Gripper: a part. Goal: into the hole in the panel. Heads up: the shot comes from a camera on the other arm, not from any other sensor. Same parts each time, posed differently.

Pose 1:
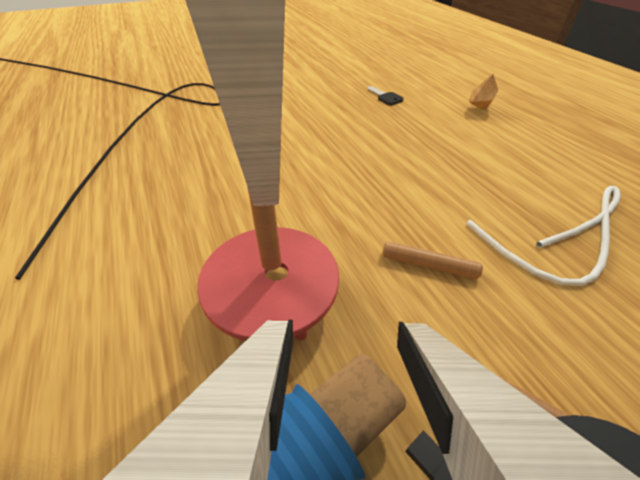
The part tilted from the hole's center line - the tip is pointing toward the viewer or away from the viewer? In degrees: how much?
2.4 degrees toward
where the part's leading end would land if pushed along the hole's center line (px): (272, 271)

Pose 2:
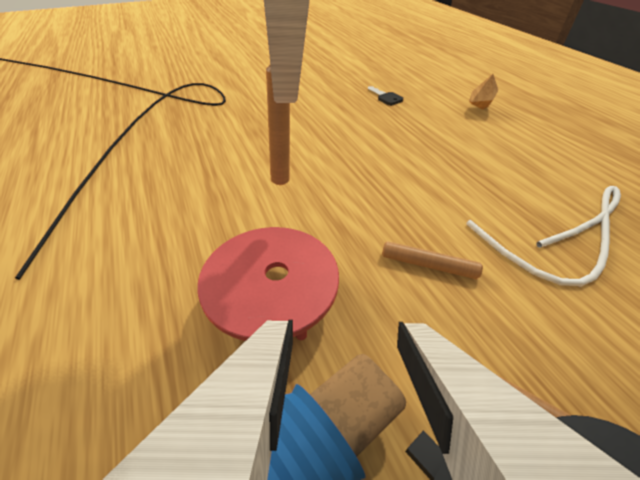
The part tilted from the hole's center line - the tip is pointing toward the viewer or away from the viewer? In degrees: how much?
1.7 degrees toward
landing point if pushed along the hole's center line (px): (283, 220)

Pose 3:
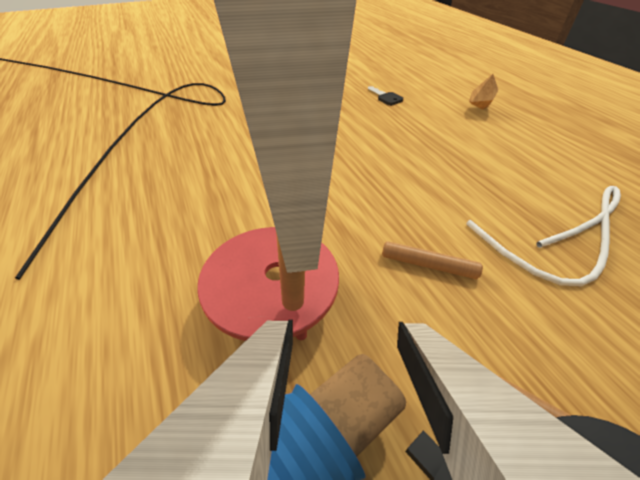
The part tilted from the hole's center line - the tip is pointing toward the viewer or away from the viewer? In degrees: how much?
9.5 degrees away
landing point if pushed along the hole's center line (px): (293, 307)
